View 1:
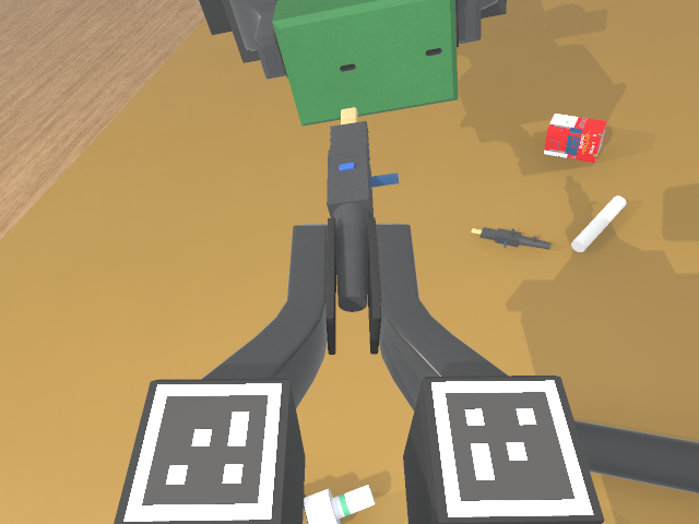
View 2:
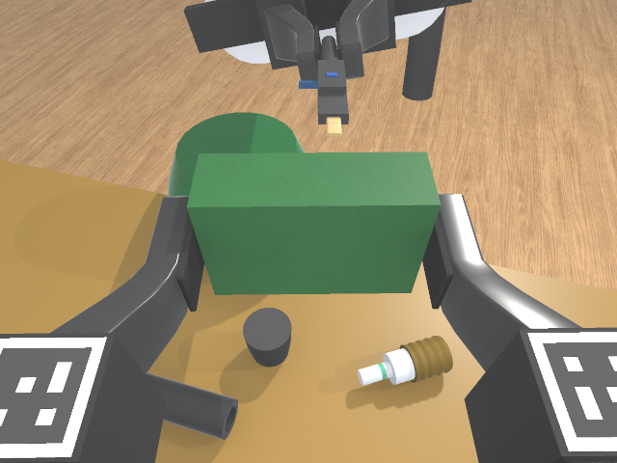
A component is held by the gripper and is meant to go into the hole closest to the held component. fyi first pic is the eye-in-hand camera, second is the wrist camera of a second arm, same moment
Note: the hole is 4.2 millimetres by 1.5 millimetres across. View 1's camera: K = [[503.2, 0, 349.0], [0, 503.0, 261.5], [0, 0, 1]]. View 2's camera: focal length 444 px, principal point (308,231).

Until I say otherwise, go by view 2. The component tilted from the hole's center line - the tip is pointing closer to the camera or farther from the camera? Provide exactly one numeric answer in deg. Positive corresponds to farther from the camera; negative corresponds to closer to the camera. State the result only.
-4.3

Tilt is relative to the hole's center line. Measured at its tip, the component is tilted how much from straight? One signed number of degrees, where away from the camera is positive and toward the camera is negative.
-4.3°

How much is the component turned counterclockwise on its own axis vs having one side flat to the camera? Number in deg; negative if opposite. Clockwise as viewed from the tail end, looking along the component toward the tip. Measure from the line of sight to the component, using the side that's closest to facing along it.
5.3

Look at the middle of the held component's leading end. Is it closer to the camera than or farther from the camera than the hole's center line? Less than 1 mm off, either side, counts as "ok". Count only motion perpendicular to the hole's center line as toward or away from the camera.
ok

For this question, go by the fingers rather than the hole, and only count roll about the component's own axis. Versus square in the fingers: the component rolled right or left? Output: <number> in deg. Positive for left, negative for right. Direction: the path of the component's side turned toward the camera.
-10.4
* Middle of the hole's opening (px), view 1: (347,67)
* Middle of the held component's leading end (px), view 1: (349,110)
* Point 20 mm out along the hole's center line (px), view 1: (348,105)
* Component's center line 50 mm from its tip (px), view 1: (352,277)
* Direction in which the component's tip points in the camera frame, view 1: [-0.01, -0.77, 0.64]
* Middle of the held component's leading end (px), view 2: (334,134)
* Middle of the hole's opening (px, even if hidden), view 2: (339,197)
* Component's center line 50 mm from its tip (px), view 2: (329,49)
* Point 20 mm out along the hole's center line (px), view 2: (335,140)
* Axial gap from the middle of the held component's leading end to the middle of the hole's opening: 22 mm
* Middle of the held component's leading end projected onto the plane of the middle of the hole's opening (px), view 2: (339,197)
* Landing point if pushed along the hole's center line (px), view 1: (348,67)
